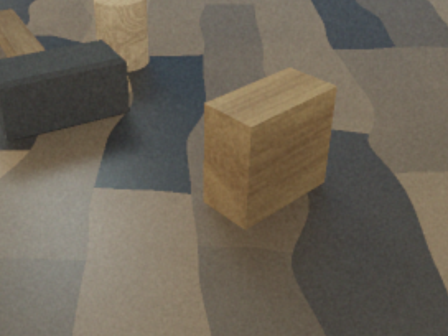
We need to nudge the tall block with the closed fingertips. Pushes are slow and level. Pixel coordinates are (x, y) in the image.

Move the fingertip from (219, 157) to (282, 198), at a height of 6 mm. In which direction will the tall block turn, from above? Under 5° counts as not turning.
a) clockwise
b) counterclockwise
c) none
b
